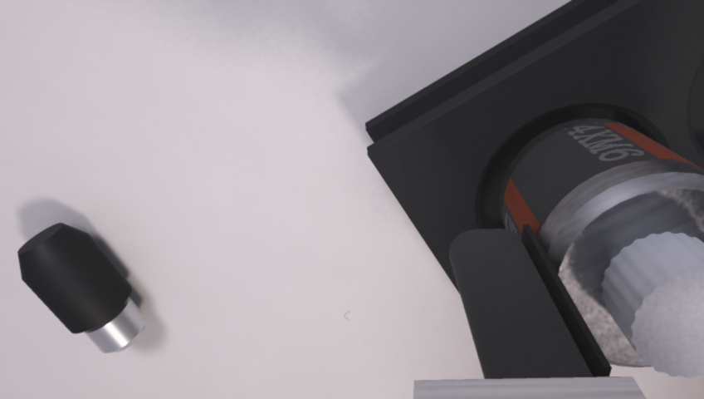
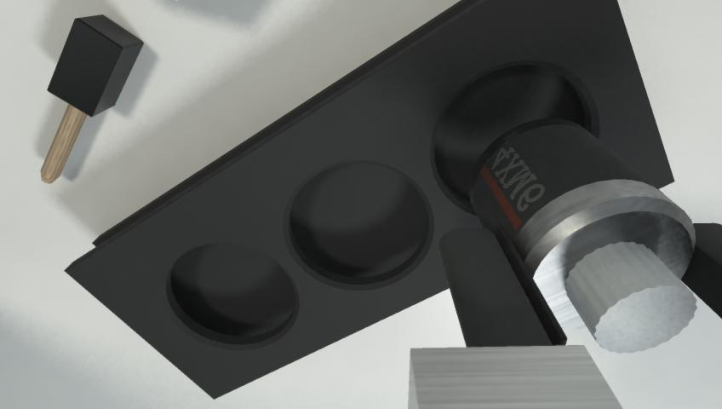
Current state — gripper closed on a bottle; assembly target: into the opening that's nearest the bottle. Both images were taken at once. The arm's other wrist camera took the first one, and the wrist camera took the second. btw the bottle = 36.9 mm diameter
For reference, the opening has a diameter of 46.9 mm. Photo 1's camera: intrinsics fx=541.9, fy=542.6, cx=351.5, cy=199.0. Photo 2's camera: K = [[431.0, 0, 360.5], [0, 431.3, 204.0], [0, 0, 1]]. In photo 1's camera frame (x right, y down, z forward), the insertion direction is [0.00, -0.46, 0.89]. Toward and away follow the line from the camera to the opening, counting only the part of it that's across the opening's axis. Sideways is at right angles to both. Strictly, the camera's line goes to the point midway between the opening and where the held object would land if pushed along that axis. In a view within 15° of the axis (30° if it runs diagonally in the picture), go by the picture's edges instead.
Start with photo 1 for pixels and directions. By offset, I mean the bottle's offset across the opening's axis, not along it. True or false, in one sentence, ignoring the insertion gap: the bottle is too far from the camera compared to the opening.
False, it is not too far from the camera.
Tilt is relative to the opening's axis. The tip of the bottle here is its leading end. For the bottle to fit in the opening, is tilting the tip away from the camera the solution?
No
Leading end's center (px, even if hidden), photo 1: x=577, y=193
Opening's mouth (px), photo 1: x=573, y=198
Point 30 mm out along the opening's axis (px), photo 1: x=626, y=265
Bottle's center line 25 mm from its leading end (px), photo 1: x=619, y=239
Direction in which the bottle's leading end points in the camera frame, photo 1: [0.06, -0.36, 0.93]
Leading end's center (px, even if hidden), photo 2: x=530, y=175
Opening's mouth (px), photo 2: x=513, y=147
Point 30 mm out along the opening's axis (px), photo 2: x=553, y=190
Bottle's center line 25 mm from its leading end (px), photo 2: x=572, y=228
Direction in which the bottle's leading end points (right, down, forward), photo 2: [-0.07, -0.56, 0.83]
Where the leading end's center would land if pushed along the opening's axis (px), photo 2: x=520, y=164
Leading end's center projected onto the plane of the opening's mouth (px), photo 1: x=565, y=178
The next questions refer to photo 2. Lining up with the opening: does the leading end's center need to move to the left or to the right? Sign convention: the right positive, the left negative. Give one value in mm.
-3
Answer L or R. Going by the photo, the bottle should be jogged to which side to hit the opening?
L
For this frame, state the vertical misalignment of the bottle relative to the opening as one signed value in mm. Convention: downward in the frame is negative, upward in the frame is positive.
-6 mm
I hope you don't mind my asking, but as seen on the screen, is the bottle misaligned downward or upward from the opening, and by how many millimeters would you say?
Downward, 6 mm
